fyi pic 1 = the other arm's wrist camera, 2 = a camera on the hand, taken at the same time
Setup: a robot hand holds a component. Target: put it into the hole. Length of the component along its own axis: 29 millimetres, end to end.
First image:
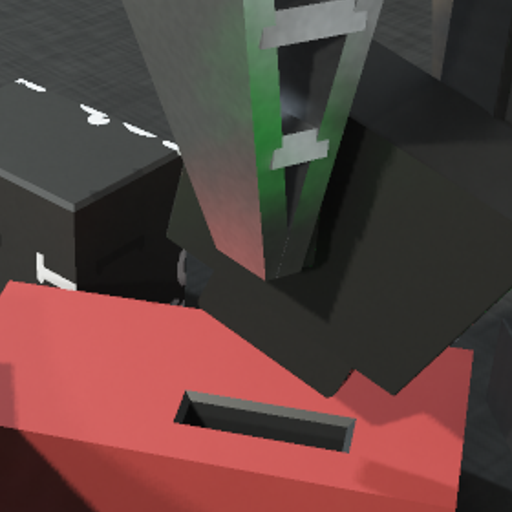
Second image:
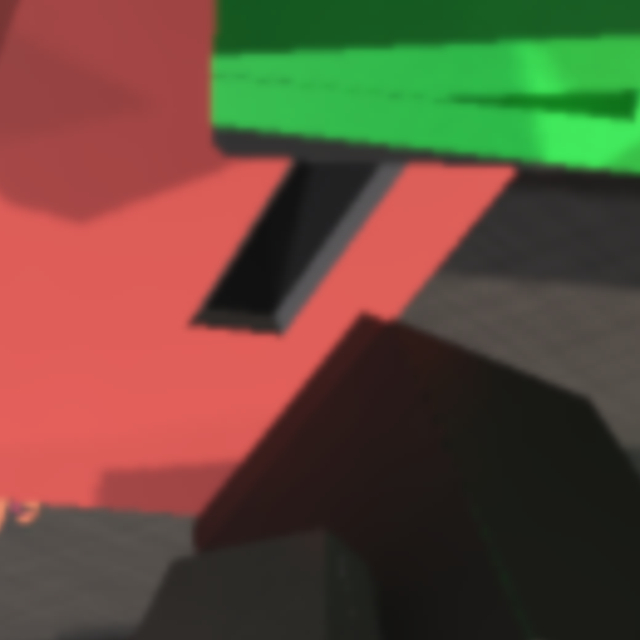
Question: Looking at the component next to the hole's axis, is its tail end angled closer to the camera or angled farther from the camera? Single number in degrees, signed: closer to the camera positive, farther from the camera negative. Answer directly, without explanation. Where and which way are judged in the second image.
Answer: 20
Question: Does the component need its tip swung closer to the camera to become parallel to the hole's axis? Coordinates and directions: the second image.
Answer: yes
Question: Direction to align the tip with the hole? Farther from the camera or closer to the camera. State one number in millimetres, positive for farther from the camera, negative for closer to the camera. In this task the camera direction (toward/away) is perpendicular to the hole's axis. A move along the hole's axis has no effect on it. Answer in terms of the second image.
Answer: 0.0
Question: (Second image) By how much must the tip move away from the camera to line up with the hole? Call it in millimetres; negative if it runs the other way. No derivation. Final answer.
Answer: 0.0
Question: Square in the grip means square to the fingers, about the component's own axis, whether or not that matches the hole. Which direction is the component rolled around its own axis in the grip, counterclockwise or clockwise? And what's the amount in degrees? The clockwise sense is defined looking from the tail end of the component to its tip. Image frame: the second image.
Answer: counterclockwise, 25°
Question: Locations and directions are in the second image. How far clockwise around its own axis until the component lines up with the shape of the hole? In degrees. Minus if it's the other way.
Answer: -17
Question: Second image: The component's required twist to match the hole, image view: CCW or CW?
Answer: CCW
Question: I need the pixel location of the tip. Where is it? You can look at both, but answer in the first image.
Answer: (269, 344)
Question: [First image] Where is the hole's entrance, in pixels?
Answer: (264, 420)
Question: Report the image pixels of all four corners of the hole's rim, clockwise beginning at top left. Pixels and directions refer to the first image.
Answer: (190, 395), (348, 421), (342, 447), (181, 419)
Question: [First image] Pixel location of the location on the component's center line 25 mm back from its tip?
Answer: (391, 141)
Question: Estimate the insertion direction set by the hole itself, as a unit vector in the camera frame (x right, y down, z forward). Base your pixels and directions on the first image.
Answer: [0.04, 0.81, 0.58]
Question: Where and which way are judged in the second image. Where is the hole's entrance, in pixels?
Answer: (290, 250)
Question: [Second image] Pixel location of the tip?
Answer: (303, 430)
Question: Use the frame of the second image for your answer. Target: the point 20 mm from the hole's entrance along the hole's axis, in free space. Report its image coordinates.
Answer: (317, 631)
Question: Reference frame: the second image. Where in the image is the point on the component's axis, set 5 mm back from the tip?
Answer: (322, 505)
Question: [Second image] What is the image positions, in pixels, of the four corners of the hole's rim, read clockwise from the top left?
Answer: (308, 157), (390, 169), (275, 329), (202, 321)
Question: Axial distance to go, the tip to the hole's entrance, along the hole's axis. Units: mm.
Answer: 9.6 mm
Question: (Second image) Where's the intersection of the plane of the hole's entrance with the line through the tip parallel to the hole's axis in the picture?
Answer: (290, 250)
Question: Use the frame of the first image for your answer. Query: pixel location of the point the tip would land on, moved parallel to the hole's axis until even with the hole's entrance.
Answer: (264, 420)
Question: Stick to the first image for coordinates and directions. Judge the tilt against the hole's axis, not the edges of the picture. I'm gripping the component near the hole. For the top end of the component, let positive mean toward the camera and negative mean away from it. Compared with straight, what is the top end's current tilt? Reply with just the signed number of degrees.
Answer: 3
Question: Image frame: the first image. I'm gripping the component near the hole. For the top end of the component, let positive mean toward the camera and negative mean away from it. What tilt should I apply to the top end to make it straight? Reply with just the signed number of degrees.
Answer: -3
